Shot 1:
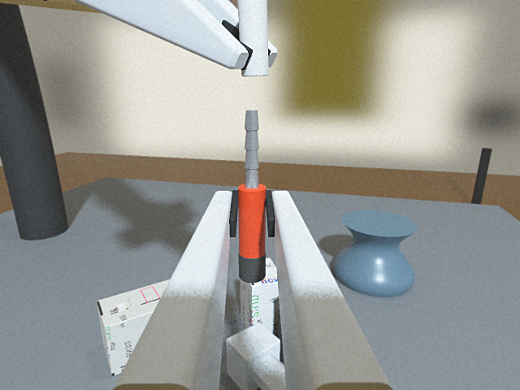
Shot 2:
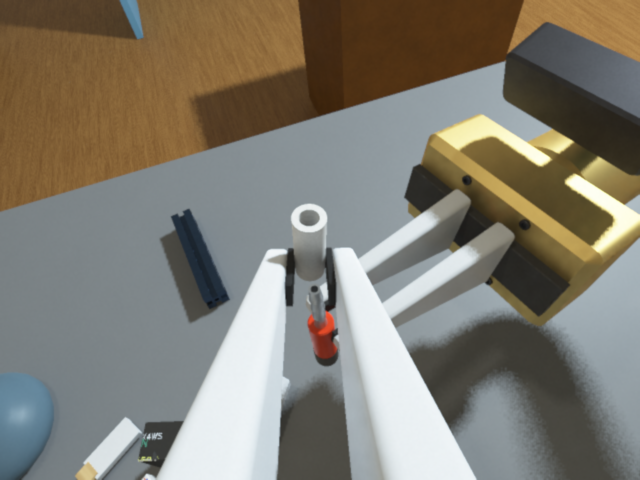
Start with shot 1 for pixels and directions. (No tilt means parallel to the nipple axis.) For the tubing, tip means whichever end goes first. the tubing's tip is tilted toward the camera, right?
no
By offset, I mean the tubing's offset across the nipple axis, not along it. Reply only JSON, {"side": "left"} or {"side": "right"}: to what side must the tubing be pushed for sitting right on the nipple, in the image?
{"side": "left"}
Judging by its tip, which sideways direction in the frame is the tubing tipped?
Right
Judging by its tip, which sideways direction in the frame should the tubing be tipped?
Left
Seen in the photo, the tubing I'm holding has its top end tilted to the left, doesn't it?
Yes
